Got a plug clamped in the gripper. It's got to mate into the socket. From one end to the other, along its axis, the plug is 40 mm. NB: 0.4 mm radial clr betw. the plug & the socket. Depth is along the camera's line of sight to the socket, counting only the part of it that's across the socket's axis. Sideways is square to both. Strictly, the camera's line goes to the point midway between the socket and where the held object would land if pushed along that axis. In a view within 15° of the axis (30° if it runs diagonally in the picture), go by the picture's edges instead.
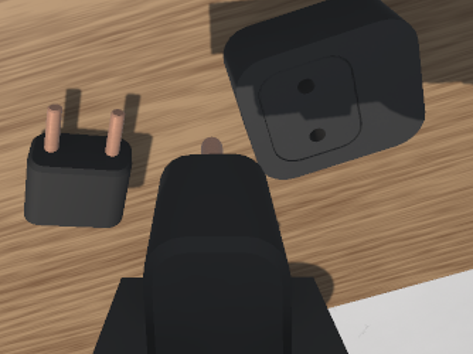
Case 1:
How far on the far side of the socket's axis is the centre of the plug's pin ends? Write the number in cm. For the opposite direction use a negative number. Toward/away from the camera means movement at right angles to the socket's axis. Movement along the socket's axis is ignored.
-2.3

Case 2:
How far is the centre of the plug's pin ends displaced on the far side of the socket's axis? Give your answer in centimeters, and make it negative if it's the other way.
-2.3

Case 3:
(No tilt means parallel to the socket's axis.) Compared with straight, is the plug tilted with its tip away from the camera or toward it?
It's tilted with its tip away from the camera.

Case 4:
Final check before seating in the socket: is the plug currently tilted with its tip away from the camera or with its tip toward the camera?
It is tilted with its tip 18° away from the camera.

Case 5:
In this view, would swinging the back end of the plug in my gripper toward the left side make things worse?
Yes

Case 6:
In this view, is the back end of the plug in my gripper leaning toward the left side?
Yes

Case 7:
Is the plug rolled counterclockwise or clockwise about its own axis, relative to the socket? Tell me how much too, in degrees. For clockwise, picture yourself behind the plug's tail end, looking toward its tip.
Clockwise, 16 degrees

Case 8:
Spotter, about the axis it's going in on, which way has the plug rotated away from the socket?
Clockwise

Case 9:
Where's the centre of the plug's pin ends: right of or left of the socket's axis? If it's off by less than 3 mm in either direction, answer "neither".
Left

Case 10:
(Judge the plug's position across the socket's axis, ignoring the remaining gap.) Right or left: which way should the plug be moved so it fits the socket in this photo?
right
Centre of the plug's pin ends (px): (213, 188)
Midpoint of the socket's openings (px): (312, 111)
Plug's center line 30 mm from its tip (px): (216, 297)
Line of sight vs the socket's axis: 43 degrees
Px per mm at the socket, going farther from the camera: 2.6
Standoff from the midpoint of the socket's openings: 3.6 cm
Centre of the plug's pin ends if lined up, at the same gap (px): (369, 209)
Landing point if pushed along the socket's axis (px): (191, 90)
